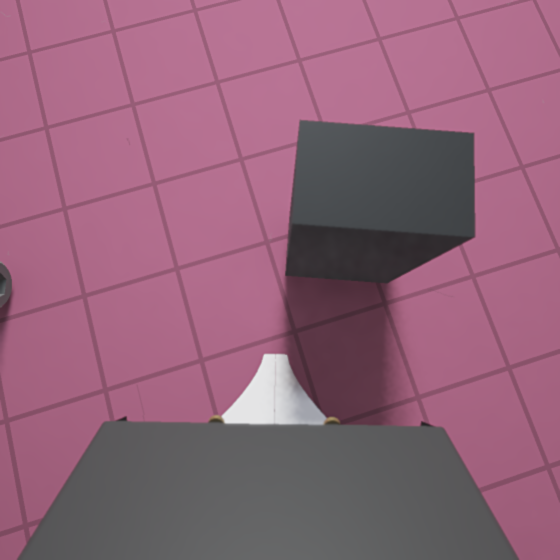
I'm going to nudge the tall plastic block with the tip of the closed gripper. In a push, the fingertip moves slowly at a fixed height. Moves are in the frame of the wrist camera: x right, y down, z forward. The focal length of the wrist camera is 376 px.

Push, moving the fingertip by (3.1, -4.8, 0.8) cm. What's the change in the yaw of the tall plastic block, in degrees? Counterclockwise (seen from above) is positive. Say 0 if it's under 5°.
0

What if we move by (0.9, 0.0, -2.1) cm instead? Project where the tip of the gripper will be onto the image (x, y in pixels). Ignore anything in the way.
(297, 368)
